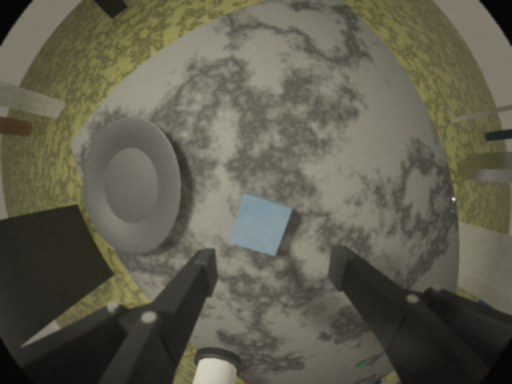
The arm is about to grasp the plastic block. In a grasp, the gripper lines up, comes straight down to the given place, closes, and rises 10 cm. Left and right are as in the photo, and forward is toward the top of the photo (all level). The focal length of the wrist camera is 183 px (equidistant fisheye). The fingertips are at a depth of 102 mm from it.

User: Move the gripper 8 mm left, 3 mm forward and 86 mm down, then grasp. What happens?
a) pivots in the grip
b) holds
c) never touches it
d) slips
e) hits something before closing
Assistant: b
